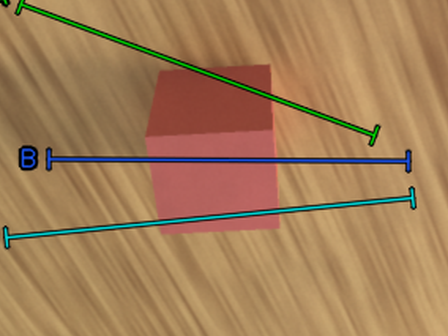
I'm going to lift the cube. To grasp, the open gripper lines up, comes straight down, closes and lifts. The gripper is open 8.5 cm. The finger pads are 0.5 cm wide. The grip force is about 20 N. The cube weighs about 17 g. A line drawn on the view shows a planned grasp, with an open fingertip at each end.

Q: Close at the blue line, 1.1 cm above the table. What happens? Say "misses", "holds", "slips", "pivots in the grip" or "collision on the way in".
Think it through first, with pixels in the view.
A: Open fingertips: (48, 159) and (408, 161)
Way in: clear.
The fingers overlap it by 1.5 cm from their tips.
Width at the pads: 2.7 cm
Once gripped, the pads press on it about 5° from head-on.
Weight: about 17 g
Center of mass: (217, 146), 0.5 cm horizontally from the middle of where it's gripped
The pads can hold that.
Answer: holds
